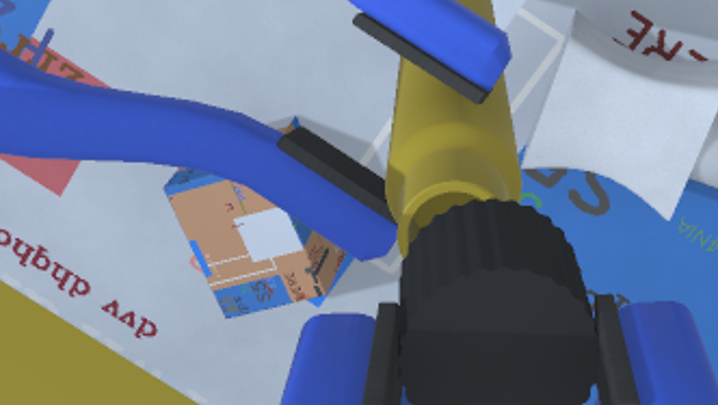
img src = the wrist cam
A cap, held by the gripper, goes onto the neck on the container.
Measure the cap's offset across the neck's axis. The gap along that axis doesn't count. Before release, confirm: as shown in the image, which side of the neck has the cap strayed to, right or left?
Right
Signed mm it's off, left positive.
-3.1 mm
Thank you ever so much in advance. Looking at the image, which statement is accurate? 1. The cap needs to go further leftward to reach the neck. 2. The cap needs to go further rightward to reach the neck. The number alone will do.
1
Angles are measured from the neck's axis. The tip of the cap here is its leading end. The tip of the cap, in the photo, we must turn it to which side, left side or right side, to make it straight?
right
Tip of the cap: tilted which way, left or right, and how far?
2° to the left
